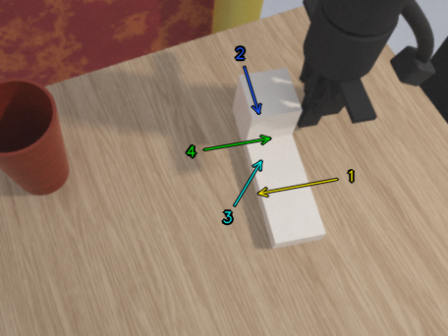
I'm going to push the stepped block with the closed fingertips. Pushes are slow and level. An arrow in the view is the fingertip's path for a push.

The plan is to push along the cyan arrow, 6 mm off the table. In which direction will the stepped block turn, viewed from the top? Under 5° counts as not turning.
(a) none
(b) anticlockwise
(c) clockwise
b
